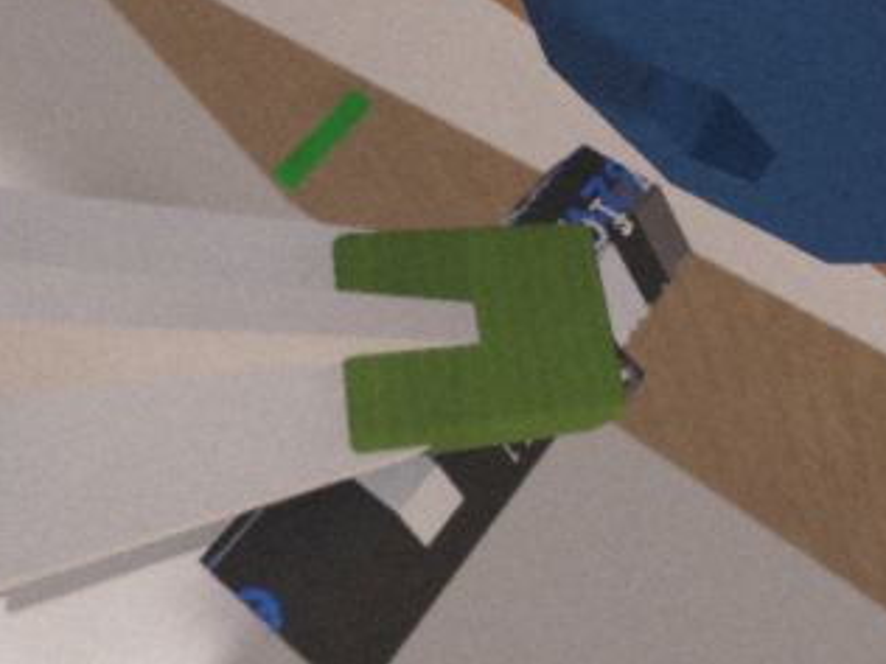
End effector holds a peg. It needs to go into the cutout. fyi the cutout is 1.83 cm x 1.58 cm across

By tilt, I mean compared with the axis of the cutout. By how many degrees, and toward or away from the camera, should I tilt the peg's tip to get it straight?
10.3 degrees, toward the camera.
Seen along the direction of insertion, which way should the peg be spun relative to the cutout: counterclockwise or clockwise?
It should be spun counterclockwise.
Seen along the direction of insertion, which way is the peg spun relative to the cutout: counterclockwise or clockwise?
It's spun clockwise.
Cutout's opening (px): (703, 125)
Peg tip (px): (618, 208)
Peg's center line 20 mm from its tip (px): (497, 356)
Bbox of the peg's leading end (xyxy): [553, 146, 689, 266]
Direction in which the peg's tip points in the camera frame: [0.59, -0.63, 0.51]
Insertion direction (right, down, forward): [0.60, -0.71, 0.36]
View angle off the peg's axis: 61.2°
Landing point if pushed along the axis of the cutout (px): (690, 116)
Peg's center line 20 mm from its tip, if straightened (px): (496, 366)
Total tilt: 10.4°
